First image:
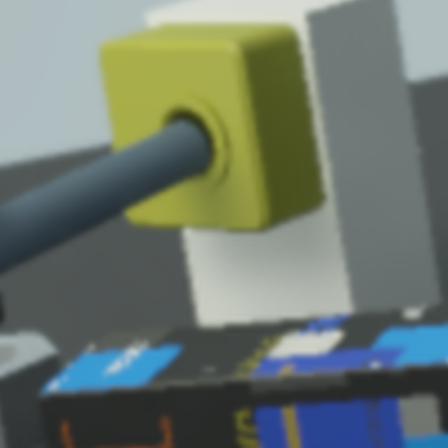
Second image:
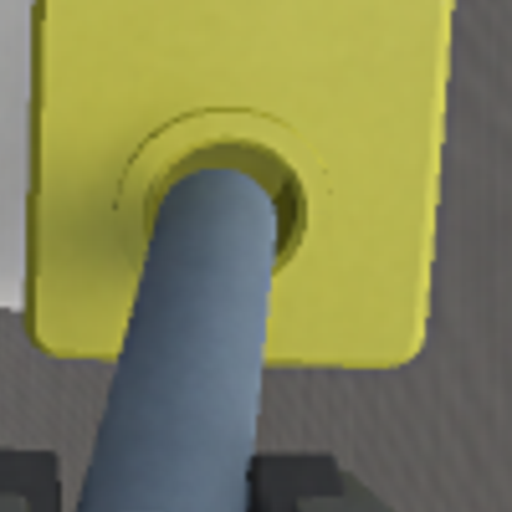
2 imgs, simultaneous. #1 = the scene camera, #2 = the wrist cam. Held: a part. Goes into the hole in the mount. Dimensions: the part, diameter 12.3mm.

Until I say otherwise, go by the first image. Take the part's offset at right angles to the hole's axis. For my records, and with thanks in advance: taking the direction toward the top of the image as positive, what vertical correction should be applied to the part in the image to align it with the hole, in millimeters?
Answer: +1 mm
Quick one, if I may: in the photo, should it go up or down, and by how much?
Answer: Up, 1 mm
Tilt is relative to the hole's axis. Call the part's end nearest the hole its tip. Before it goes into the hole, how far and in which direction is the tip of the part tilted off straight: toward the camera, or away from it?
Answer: 1.5° toward the camera
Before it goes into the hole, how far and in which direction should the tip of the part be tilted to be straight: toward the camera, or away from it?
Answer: 1.5° away from the camera
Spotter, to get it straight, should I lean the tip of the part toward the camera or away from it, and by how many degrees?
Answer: Away from the camera, 1.5°
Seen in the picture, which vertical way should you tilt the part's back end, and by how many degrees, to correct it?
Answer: Up, 4.9°
